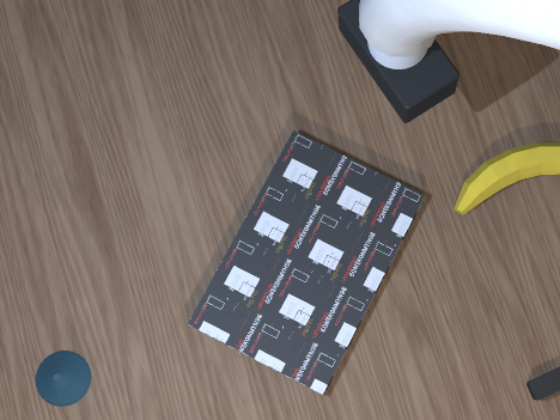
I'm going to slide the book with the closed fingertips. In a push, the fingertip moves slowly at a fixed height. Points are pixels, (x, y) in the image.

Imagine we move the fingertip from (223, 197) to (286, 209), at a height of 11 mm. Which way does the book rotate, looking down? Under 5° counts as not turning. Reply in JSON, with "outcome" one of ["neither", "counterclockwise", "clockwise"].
{"outcome": "clockwise"}
